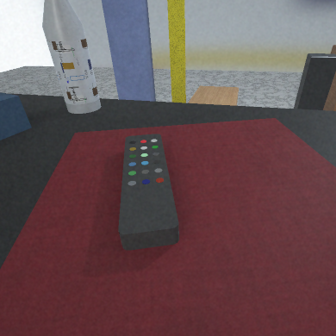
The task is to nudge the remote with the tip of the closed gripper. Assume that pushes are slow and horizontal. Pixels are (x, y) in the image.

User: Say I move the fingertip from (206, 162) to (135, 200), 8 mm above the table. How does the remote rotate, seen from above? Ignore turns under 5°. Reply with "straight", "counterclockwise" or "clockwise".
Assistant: clockwise
